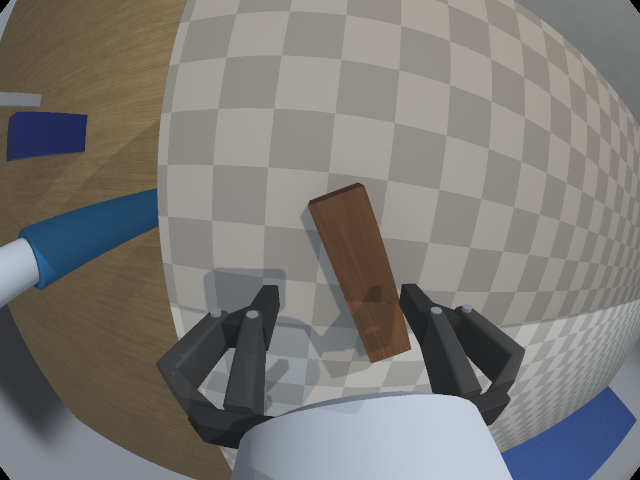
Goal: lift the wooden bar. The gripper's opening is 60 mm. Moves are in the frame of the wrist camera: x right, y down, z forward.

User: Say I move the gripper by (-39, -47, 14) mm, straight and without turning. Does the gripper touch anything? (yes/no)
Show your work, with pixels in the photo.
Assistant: Path of the gripper's tip: (340, 296) to (266, 204)
Height above the table: 57 mm to 30 mm
Nothing is in the way.
Answer: no

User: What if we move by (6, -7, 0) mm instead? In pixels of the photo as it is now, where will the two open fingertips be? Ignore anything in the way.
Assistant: (290, 282) and (411, 280)

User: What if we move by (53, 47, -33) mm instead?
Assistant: (397, 413) and (504, 386)

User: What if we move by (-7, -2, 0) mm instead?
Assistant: (265, 292) and (387, 292)

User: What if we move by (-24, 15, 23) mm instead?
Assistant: (246, 310) and (347, 312)

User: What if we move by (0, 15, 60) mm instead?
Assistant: (292, 297) and (373, 297)

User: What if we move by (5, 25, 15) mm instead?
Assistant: (293, 333) and (397, 330)

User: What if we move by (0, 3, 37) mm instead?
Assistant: (288, 288) and (381, 287)
